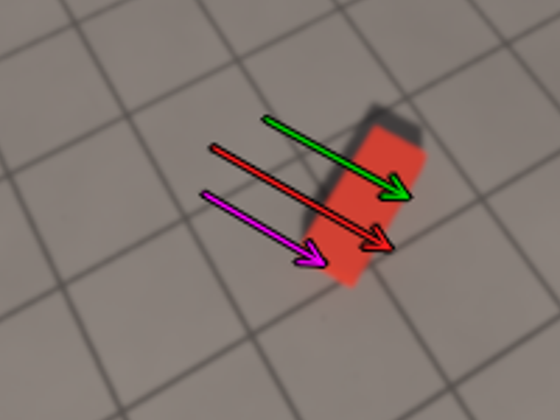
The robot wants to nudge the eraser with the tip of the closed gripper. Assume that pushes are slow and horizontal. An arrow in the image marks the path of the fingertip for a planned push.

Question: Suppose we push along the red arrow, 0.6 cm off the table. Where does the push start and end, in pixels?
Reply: From (213, 147) to (389, 248)

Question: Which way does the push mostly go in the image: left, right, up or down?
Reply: right

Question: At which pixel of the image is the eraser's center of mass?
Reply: (364, 205)

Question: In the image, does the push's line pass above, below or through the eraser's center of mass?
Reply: Below it

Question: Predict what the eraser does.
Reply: It slides, and turns counterclockwise by about 50° (seen from above).
